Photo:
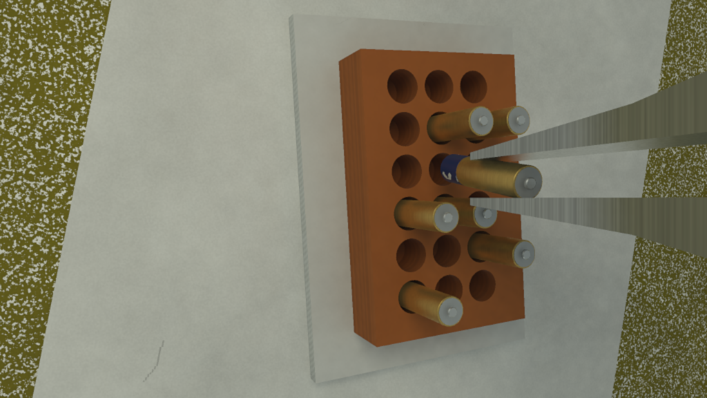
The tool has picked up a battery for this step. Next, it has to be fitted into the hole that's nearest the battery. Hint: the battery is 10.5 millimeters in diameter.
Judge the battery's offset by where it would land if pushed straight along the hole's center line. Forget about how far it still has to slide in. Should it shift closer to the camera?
No

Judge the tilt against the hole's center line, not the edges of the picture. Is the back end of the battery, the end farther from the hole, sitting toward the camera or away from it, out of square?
Toward the camera

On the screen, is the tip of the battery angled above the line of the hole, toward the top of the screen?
Yes

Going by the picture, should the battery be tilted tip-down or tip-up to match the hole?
tip-down
